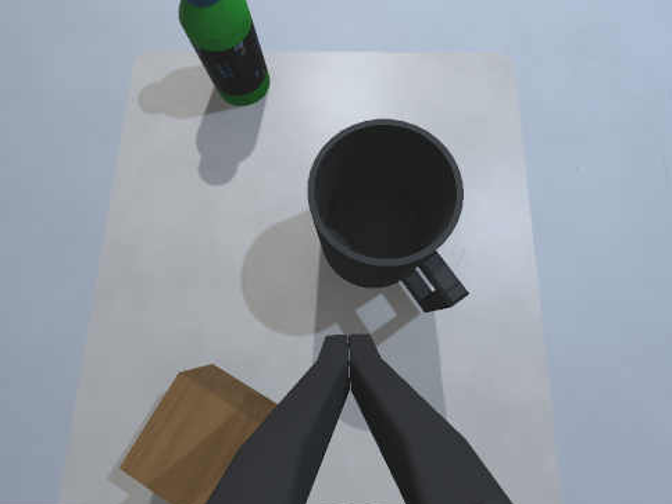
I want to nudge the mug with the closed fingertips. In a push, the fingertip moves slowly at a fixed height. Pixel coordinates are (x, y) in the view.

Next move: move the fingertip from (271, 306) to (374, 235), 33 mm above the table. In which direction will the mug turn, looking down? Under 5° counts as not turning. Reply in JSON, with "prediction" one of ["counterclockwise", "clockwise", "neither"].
{"prediction": "neither"}
